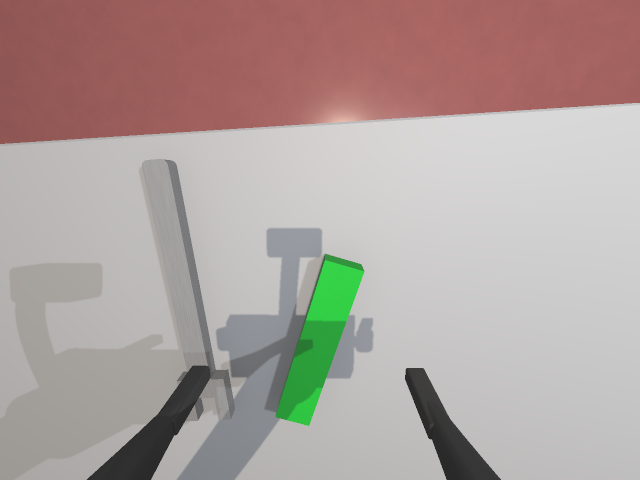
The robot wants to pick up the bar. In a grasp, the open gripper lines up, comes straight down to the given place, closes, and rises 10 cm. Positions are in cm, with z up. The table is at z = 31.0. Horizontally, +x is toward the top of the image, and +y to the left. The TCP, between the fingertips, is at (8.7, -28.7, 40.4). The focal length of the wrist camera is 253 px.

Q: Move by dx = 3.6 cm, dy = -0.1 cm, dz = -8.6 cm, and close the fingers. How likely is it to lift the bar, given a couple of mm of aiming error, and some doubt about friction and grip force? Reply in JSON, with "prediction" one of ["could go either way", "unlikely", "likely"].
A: {"prediction": "unlikely"}
